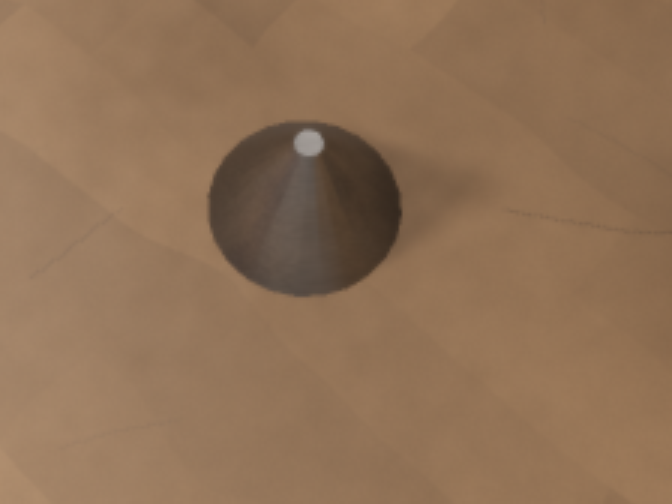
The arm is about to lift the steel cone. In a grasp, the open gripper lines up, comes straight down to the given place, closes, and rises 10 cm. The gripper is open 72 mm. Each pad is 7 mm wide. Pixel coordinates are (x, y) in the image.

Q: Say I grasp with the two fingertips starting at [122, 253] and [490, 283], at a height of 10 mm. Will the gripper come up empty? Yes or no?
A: Yes
